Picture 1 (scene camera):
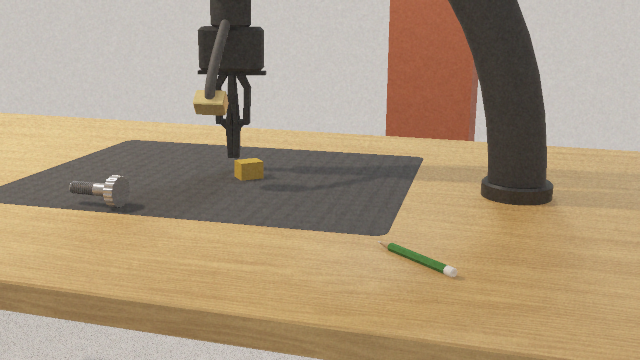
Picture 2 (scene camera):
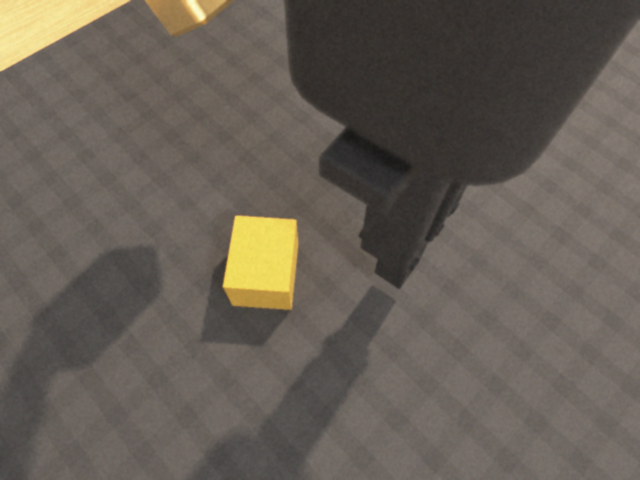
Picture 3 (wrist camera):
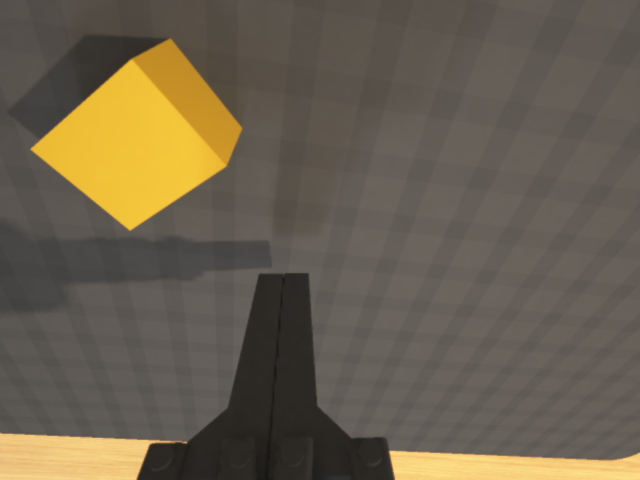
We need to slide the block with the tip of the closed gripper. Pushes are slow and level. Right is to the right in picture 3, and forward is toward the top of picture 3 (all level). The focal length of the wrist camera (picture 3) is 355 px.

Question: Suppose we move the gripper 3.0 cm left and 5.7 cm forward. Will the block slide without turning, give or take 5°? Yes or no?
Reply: No

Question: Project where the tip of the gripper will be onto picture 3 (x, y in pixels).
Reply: (139, 114)

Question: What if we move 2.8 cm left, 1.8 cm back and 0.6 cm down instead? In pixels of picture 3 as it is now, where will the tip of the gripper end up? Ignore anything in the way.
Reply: (214, 312)

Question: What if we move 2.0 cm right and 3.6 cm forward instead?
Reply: (351, 189)

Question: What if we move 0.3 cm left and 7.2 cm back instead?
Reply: (288, 400)
